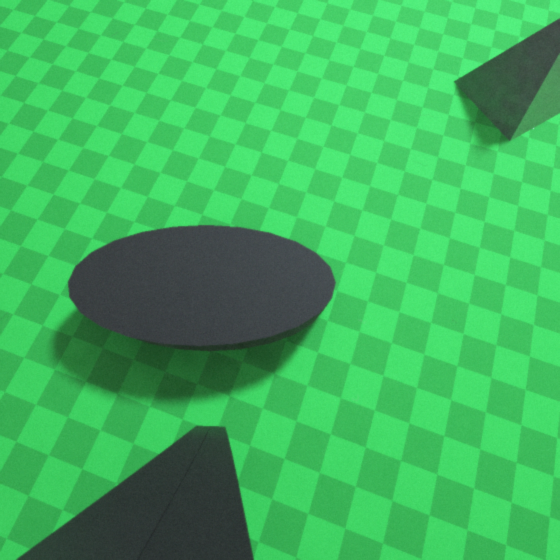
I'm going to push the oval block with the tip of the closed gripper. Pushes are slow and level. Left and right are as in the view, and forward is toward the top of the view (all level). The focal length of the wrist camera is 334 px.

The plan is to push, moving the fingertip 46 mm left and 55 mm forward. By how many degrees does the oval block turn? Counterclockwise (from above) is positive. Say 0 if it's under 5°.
-21

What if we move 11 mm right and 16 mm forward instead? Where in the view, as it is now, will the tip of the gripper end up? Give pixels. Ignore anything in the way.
[246, 381]

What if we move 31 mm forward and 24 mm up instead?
[202, 322]
